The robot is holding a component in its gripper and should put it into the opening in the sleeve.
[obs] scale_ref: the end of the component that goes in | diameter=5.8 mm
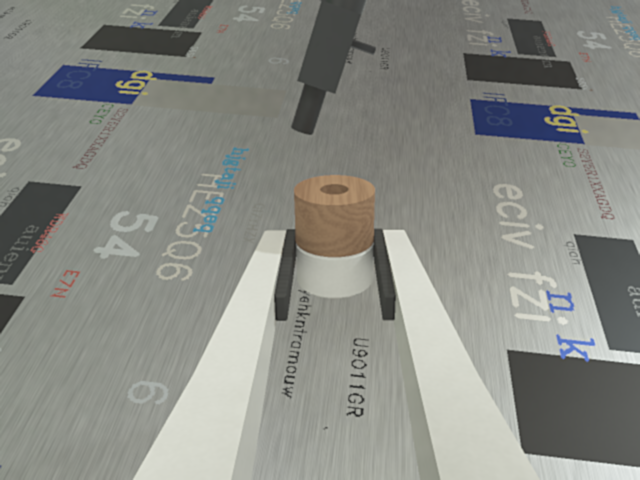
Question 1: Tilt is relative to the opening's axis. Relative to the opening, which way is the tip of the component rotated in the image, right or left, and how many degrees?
Left, 19 degrees
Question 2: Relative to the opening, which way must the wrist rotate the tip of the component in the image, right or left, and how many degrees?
Right, 19 degrees
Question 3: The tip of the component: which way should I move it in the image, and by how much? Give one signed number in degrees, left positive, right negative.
-19°
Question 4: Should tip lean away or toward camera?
away
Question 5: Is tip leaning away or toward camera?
toward
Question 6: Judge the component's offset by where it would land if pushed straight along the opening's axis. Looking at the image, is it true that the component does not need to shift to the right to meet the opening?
No
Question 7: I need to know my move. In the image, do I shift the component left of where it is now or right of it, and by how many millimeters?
Right of it, 7.5 mm
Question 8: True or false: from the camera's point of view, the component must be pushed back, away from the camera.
False
